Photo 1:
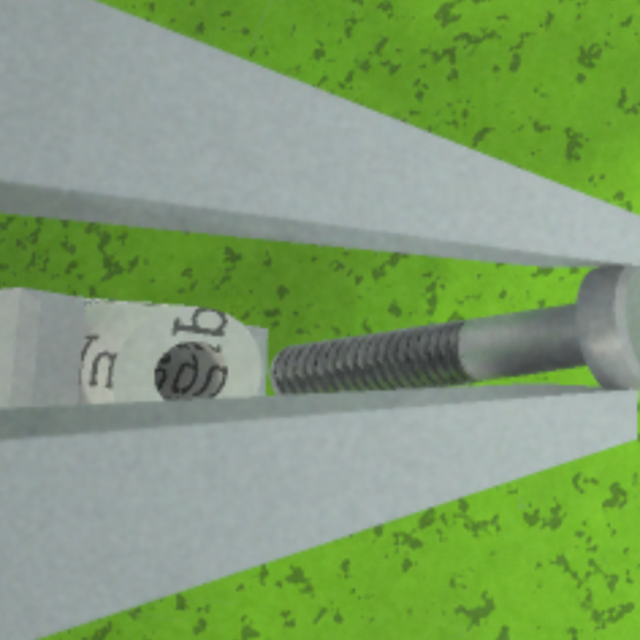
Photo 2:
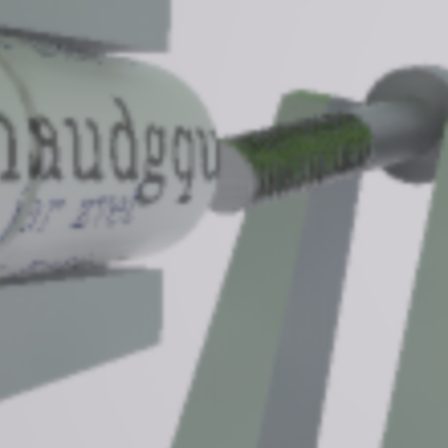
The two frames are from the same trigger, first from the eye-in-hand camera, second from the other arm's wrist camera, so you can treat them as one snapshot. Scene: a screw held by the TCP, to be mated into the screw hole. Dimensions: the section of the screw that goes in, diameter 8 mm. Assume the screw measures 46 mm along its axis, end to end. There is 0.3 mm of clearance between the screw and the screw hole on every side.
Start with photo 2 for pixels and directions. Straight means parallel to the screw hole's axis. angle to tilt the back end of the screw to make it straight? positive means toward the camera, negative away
-14°
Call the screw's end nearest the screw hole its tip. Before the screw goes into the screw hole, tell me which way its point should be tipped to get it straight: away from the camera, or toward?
Toward
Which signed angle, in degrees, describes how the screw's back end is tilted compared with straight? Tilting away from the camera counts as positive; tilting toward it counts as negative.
-14°
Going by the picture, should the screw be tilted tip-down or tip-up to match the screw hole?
tip-up
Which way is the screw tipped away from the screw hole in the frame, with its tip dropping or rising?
dropping
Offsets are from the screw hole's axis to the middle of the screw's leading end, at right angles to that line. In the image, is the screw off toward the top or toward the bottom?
Bottom
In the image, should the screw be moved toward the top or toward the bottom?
Top
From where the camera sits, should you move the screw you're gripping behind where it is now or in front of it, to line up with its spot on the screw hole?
Behind
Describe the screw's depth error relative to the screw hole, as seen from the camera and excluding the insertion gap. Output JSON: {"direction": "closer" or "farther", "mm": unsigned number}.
{"direction": "closer", "mm": 1}
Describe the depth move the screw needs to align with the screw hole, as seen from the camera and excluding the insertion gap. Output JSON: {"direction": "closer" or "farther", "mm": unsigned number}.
{"direction": "farther", "mm": 1}
